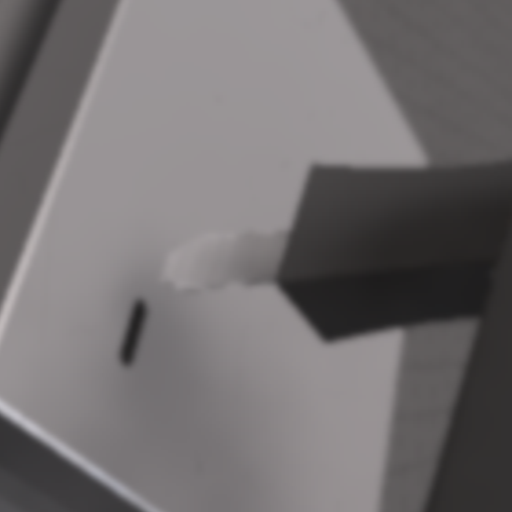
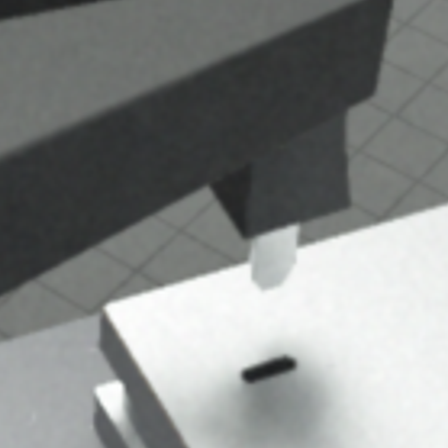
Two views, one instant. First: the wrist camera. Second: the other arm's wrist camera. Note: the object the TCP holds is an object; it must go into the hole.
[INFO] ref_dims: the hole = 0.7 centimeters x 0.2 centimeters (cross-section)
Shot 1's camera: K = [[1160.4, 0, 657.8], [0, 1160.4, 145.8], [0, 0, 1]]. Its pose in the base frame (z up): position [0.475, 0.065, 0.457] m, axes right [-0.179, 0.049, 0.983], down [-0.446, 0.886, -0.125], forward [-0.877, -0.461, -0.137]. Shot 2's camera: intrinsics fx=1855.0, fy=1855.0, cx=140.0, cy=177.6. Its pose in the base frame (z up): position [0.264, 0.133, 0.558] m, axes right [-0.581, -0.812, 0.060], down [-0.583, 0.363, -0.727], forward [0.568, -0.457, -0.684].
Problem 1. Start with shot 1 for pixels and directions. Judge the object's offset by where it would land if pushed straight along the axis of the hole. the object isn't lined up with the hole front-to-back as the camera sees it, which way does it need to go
back, away from the camera
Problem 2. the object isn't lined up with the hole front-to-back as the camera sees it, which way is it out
forward, toward the camera
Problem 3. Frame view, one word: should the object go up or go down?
down
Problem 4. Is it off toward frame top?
Yes
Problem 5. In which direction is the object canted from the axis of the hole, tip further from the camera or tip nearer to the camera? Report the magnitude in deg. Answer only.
Further, 3.1°
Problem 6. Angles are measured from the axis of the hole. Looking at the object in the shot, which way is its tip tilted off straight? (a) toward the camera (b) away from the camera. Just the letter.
b
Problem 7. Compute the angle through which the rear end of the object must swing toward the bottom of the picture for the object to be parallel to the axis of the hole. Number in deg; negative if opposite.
-2.2
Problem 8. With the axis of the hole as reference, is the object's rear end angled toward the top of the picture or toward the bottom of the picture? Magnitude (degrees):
Down, 2.2°
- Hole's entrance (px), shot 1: (133, 332)
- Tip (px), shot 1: (167, 265)
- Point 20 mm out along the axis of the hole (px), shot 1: (316, 312)
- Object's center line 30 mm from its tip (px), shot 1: (451, 243)
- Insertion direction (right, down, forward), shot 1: [-0.98, 0.13, 0.14]
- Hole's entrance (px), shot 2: (268, 369)
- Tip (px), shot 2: (271, 288)
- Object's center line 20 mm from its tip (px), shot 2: (278, 170)
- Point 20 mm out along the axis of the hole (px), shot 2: (287, 255)
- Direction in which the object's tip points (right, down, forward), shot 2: [0.01, 0.73, 0.69]
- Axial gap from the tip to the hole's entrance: 6.7 mm
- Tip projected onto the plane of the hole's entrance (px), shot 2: (265, 324)
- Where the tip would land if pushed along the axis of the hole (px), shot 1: (106, 272)
